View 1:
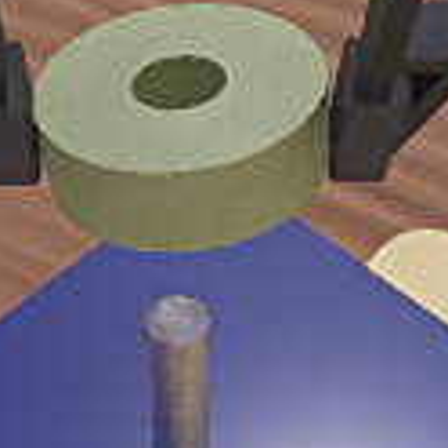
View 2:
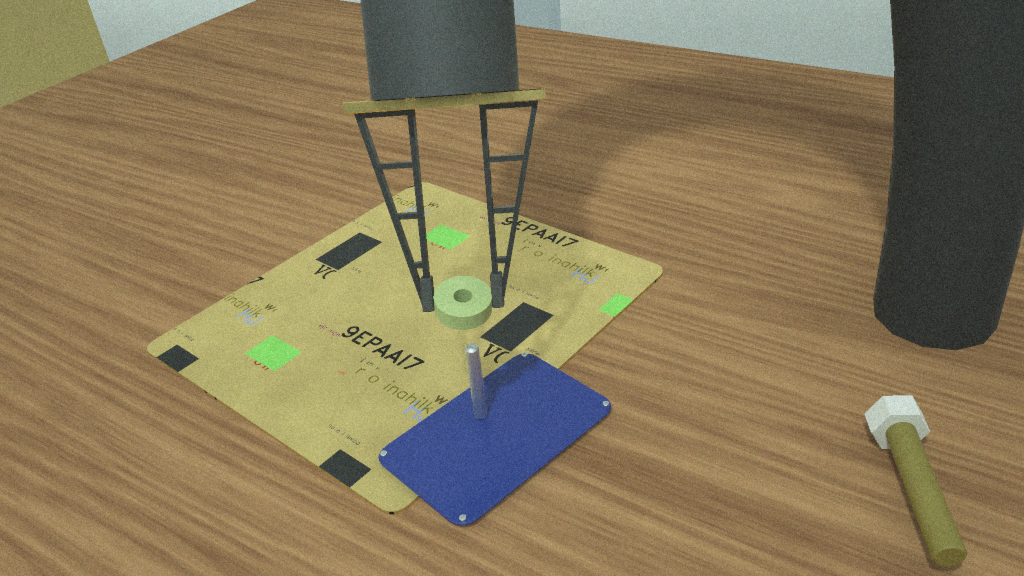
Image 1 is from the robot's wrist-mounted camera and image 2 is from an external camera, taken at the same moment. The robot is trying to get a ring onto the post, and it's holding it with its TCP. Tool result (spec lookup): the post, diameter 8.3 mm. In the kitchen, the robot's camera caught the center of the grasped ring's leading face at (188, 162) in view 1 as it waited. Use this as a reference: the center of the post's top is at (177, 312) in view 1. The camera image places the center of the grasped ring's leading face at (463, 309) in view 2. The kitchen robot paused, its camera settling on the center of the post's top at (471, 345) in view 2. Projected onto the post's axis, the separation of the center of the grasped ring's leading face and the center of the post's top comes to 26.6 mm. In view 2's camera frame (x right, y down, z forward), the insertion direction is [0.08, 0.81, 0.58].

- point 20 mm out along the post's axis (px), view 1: (175, 203)
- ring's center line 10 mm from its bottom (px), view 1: (179, 87)
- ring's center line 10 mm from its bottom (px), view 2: (462, 296)
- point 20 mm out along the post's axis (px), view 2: (467, 318)
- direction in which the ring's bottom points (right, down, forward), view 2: [-0.02, 0.72, 0.70]
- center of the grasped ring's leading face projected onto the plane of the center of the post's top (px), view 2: (468, 345)
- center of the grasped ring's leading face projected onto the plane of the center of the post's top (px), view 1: (190, 312)

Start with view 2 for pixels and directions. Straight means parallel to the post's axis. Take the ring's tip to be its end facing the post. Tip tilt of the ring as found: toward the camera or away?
As found, the tip is tilted 9° away from the camera.

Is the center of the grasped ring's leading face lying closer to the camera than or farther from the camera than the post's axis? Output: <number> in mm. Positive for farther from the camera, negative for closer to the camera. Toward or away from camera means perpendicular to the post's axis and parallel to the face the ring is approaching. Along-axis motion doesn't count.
0

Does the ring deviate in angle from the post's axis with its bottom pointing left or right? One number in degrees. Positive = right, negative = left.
-4

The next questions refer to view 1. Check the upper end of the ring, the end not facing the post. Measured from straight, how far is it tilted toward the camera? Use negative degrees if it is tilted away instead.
-9°

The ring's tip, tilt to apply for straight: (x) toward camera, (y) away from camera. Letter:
y
